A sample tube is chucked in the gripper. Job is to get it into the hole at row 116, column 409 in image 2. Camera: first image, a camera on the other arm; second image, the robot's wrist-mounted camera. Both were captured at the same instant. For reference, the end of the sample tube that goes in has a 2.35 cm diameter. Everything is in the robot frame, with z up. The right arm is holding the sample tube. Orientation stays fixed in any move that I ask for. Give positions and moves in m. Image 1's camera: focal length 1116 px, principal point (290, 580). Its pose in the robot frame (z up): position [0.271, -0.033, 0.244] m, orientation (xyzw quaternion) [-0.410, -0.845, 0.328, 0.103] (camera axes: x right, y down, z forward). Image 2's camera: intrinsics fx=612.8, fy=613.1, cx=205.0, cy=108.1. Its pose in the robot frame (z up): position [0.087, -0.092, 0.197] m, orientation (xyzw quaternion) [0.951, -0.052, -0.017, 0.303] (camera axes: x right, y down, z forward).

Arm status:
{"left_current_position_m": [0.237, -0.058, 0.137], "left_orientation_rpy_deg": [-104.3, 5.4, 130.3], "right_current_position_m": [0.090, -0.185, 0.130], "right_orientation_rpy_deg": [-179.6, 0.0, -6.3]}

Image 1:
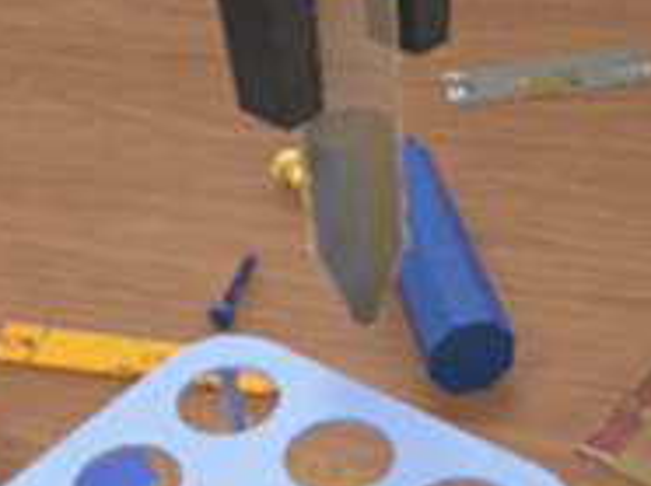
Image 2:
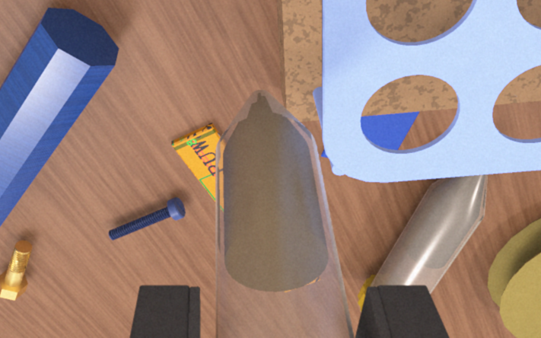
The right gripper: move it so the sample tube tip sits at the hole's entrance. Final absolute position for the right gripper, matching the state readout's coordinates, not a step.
[0.130, -0.197, 0.127]
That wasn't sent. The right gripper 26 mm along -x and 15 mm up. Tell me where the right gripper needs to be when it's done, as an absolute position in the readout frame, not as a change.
[0.064, -0.185, 0.145]
